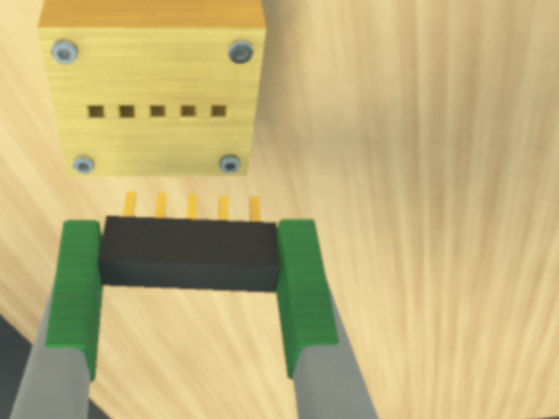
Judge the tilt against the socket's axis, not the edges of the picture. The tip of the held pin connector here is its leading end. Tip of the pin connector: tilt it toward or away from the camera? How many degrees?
Toward, 4°
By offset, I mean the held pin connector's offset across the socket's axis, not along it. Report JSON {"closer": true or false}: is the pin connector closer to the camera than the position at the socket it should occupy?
{"closer": false}
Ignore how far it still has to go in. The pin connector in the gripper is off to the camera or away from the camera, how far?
Away from the camera, 13.6 mm.
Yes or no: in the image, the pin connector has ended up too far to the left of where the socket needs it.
No
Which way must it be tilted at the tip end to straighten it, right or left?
left
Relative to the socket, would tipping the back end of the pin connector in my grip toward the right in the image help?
Yes
